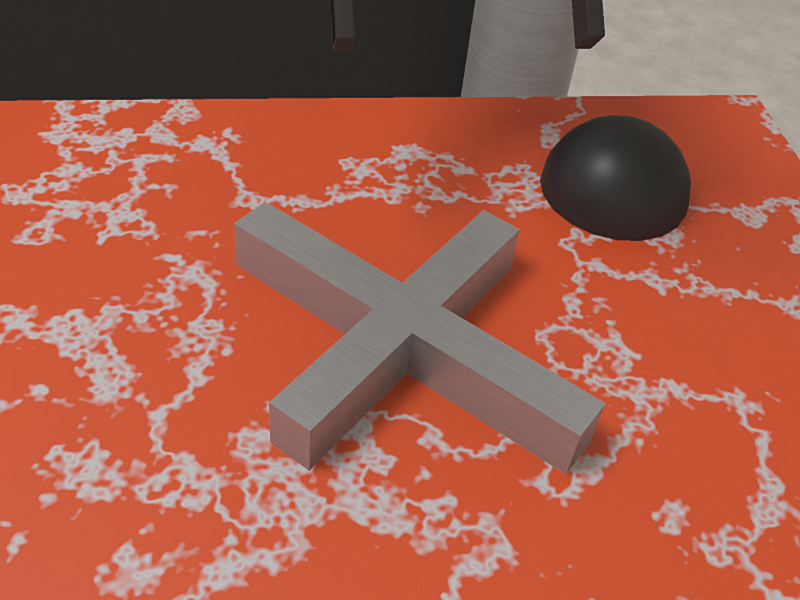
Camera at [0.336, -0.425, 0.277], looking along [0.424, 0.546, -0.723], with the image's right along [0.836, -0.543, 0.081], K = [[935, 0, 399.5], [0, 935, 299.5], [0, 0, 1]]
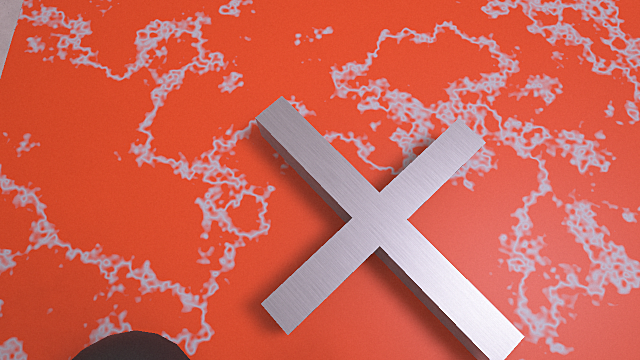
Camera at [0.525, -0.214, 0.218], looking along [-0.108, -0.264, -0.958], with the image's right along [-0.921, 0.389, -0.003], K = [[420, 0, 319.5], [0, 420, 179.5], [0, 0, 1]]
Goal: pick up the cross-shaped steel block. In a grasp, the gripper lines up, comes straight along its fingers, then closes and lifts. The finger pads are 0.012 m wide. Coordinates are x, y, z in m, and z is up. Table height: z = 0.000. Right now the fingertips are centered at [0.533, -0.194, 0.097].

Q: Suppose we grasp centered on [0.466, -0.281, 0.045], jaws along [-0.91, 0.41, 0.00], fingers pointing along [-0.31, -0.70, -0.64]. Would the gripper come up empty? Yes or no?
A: Yes
